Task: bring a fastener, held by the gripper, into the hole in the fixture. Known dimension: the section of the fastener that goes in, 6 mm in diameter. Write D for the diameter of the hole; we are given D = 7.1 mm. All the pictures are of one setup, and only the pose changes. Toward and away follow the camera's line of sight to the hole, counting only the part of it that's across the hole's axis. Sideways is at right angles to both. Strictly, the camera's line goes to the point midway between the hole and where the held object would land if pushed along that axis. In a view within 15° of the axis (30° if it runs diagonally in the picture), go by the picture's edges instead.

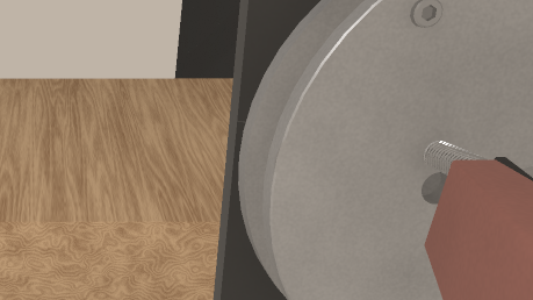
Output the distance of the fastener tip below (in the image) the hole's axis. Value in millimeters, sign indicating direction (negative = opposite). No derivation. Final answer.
-6.0
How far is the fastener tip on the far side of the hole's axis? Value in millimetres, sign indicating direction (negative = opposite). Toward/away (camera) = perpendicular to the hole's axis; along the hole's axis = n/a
-5.1
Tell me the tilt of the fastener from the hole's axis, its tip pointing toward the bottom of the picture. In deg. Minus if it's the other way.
0
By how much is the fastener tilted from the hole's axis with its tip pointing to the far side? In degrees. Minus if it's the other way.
0
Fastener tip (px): [437, 153]
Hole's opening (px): [438, 188]

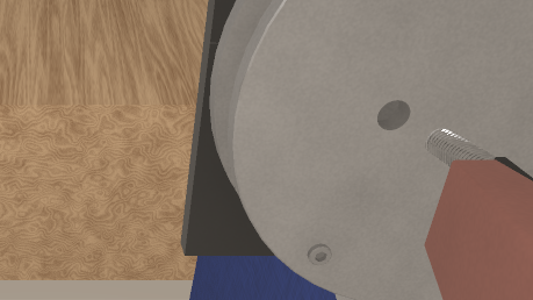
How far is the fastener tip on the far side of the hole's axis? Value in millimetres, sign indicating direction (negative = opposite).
2.8
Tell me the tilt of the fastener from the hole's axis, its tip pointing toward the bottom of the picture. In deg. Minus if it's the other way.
4
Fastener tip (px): [439, 140]
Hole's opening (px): [393, 115]

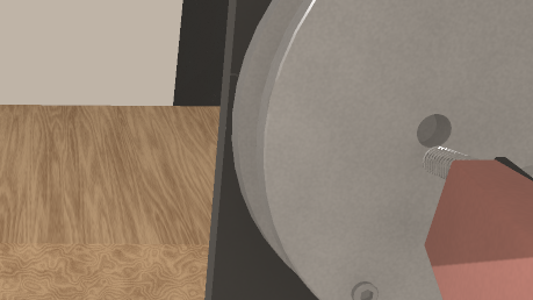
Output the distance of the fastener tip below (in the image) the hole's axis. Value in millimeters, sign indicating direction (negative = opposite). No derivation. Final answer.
5.2
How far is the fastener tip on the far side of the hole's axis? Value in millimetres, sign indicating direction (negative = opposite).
2.0
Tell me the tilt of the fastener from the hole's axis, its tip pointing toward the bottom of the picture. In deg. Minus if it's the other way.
0
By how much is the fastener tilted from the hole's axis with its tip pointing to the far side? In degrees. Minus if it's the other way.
0
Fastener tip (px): [436, 159]
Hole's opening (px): [434, 131]
